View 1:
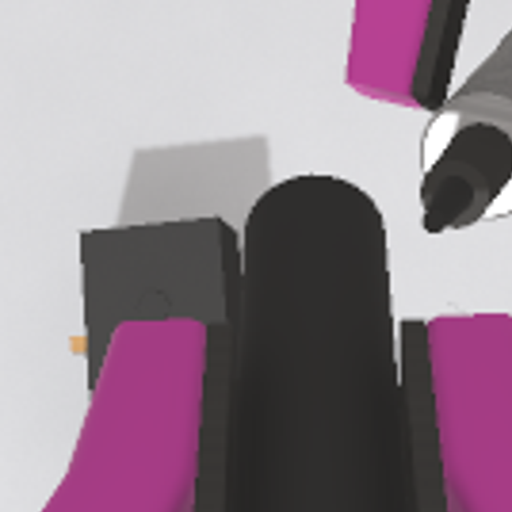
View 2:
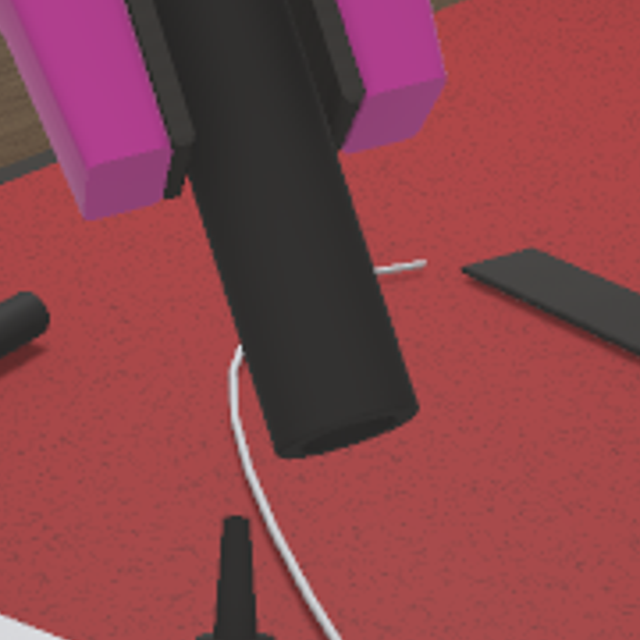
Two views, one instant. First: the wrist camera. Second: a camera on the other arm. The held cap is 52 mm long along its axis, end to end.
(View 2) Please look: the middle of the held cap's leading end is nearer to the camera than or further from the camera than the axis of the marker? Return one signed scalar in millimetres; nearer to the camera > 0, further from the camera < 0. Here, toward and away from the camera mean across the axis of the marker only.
-1.9

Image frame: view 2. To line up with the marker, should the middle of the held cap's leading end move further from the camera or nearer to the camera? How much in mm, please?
nearer, 1.9 mm

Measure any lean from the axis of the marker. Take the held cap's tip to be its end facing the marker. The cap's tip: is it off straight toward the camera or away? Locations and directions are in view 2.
Toward, by 12°.

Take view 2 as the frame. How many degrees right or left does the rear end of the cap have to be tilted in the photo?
18° right.

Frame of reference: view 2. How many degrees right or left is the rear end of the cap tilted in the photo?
18° left.
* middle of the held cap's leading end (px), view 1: (314, 234)
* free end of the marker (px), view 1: (433, 222)
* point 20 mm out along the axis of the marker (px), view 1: (385, 286)
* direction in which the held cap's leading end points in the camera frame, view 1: [0.00, -0.42, 0.91]
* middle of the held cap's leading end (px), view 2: (348, 435)
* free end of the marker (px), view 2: (236, 517)
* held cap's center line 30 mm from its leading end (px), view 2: (243, 105)
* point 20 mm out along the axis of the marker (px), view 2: (237, 274)
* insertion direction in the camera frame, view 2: [-0.01, 0.99, 0.11]
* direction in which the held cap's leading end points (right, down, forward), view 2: [0.29, 0.95, -0.10]
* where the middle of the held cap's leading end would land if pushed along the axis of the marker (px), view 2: (347, 516)
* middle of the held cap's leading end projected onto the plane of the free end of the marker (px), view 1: (333, 214)

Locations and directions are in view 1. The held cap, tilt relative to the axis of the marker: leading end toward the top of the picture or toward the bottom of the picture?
up
